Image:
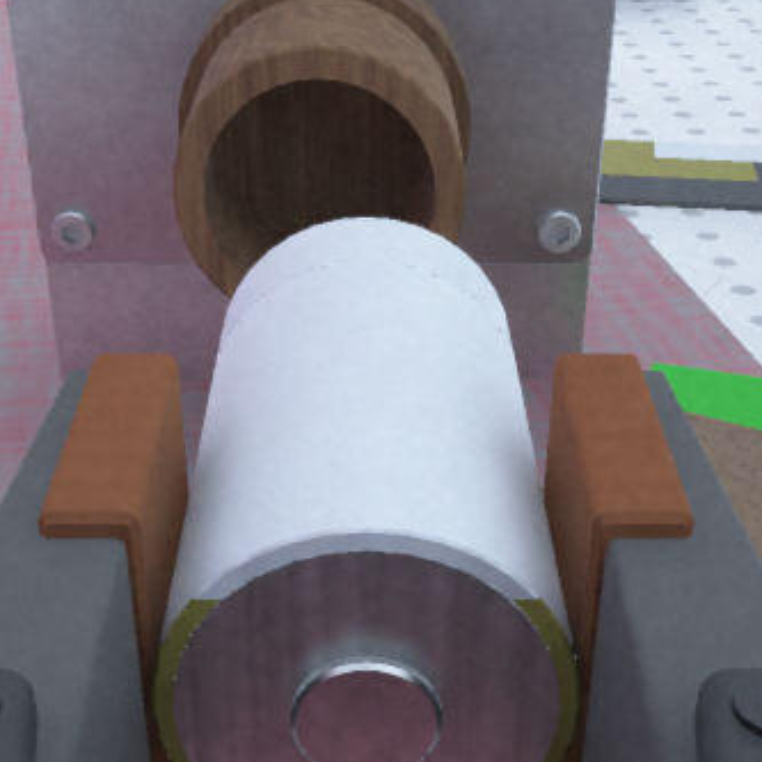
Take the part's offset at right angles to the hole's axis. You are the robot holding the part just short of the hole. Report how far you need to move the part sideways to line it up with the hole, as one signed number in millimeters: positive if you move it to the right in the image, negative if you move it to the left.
-5.3 mm
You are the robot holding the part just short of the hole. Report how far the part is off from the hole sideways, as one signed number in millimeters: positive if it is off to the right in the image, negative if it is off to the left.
+5.3 mm
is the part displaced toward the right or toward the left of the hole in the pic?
toward the right
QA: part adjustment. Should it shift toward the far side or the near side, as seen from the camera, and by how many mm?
Far side, 1.6 mm
